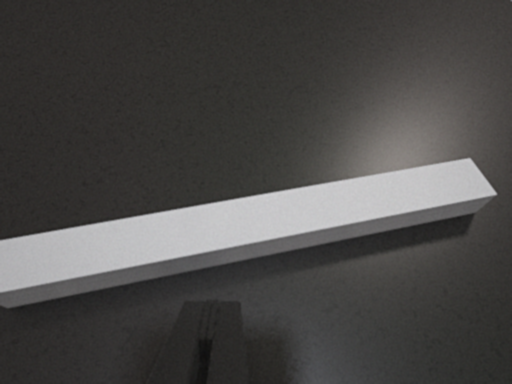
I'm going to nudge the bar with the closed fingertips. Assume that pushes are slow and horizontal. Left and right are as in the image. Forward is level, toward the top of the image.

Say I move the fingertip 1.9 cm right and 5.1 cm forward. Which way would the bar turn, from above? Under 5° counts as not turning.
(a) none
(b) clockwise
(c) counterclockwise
b

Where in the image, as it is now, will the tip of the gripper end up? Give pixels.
(269, 179)

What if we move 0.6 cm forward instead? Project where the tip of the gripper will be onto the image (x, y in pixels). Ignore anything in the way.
(214, 291)

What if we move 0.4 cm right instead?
(224, 312)

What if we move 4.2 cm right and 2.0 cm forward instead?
(338, 252)
